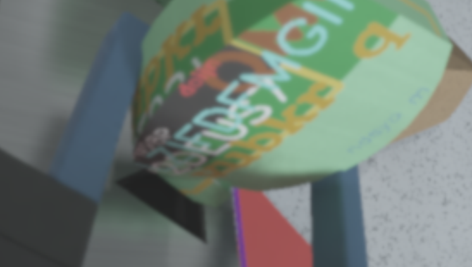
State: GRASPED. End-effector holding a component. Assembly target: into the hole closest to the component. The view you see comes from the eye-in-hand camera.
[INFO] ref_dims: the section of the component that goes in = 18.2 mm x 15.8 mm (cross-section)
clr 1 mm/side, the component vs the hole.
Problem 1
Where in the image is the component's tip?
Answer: (177, 175)
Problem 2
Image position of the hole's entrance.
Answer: (174, 189)
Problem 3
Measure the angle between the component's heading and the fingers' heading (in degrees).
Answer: 90
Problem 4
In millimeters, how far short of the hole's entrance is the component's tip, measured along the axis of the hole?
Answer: 2 mm
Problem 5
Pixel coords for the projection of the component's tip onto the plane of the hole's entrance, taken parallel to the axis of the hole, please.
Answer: (174, 177)
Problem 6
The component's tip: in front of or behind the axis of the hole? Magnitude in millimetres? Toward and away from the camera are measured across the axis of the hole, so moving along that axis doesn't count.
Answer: 2 mm behind
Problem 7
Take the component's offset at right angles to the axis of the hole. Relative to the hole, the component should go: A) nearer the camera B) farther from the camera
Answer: A
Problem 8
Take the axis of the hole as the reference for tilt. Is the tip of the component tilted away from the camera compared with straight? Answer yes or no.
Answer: no
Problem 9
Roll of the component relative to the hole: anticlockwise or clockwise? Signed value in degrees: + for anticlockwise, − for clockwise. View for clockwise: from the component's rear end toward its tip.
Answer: -2
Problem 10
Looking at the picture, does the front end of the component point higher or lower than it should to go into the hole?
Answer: lower
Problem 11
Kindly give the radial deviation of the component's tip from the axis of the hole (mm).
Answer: 3
